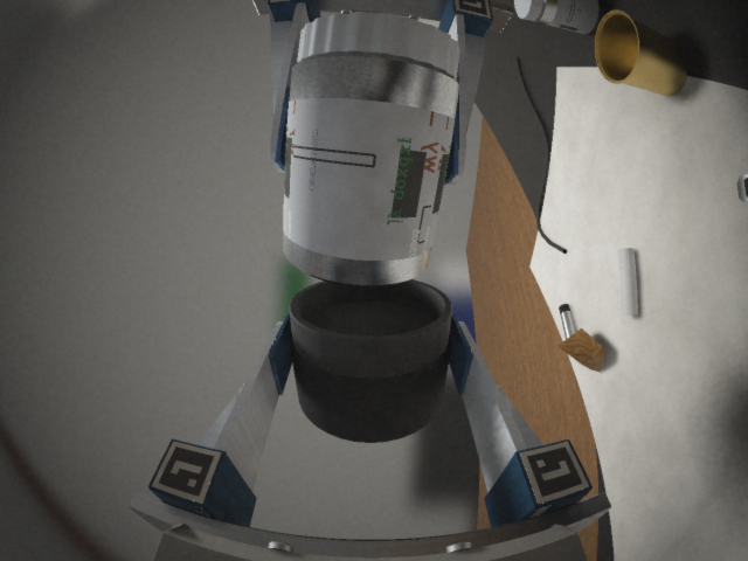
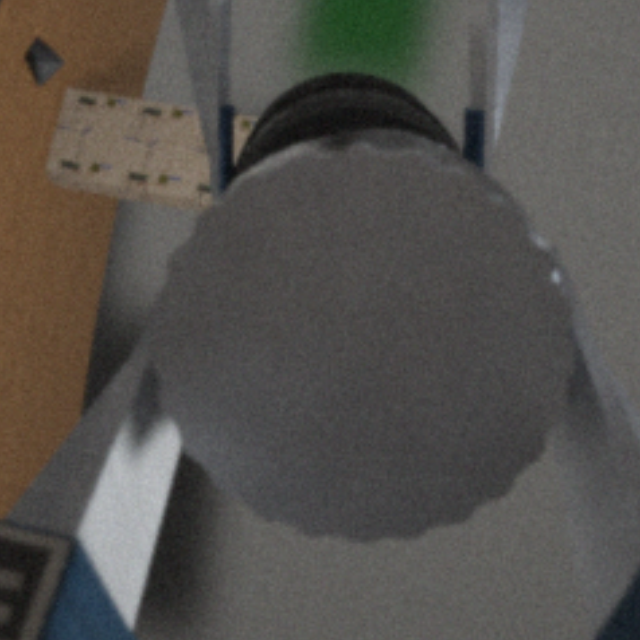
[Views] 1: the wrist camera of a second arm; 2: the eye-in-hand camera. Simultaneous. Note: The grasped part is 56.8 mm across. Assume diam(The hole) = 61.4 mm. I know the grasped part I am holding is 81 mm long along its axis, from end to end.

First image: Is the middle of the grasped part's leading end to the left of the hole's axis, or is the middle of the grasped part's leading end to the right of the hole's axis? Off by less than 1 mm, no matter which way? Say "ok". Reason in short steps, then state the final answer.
Leading end at (356,253), hole at (370,299)
Gap along the axis ≈ 19.5 mm
Pushed straight in, it lands at (357,299)
Its miss has a component of 13.7 px left
Scale that way ≈ 2.42 px/mm
Offset = 13.7 / 2.42 = 5.7 mm
Answer: left
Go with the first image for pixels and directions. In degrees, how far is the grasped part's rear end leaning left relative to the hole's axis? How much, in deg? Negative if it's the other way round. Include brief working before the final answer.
Leading end at (356,253)
50 mm back along its center line: (370,123)
If it were straight, that would be at (355,124)
The difference has a component of 15.3 px right
At about 2.78 px/mm, that's 15.3 / 2.78 = 5.5 mm
Its rear end leans asin(5.5 / 50) = 6° that way, so its leading end points left
Answer: -6
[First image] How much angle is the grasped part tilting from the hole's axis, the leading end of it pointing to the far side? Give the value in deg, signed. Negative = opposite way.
10
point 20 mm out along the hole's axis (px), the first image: (370,252)
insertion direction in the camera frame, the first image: [0.00, 0.95, 0.31]
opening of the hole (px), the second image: (352,221)
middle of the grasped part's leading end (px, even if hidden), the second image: (380,247)
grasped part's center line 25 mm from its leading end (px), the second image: (376,270)
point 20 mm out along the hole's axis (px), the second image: (356,247)
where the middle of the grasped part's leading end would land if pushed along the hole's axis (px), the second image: (374,222)
